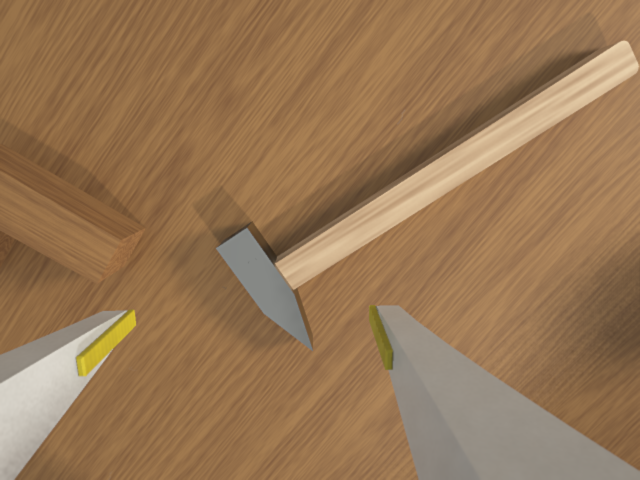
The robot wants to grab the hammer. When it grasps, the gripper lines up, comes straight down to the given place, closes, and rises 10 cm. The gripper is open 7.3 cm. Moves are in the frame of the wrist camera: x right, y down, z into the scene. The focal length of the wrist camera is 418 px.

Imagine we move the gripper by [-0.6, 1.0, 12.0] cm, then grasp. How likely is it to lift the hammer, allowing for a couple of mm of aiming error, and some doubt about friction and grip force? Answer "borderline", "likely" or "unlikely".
likely

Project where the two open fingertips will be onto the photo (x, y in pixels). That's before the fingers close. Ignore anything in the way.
[213, 296] and [335, 294]

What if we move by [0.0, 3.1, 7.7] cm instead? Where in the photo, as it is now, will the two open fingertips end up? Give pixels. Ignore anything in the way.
[204, 350] and [350, 347]

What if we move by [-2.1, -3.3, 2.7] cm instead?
[112, 216] and [306, 213]

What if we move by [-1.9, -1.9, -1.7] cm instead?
[37, 258] and [306, 253]

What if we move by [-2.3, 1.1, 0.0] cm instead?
[62, 351] and [295, 346]
